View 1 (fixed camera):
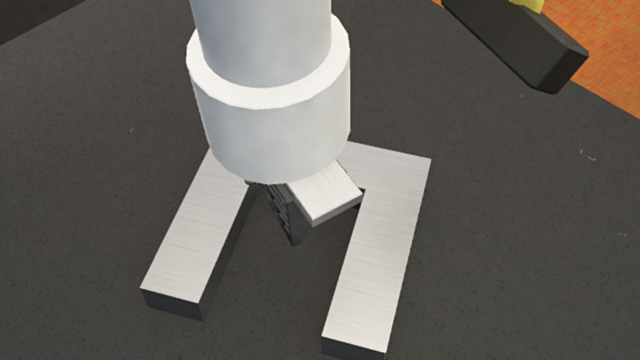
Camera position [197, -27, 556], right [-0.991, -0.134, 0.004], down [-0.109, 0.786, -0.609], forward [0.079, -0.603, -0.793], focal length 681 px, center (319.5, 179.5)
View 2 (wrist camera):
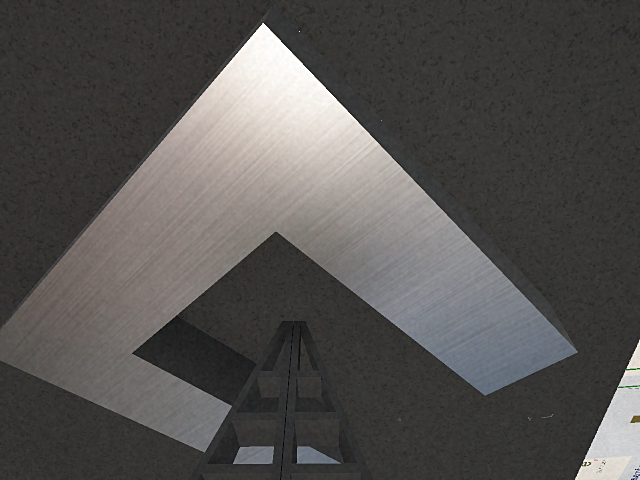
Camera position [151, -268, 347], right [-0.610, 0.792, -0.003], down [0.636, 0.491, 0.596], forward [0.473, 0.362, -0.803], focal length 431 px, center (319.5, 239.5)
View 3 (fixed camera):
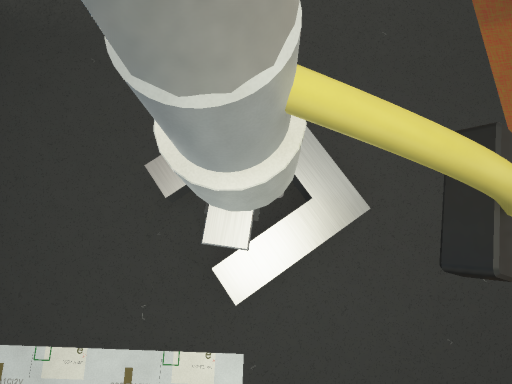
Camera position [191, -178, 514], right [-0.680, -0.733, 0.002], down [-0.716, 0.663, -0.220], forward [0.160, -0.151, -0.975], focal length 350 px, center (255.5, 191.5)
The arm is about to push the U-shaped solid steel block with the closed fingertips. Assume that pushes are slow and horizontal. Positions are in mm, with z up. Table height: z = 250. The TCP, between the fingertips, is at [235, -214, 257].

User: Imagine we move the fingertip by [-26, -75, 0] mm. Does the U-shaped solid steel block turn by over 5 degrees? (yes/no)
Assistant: no

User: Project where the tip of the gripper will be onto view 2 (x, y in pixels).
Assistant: [79, 111]

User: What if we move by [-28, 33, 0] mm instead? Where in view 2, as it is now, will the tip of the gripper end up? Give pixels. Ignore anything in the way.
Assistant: [435, 321]

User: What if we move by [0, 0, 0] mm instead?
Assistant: [294, 325]
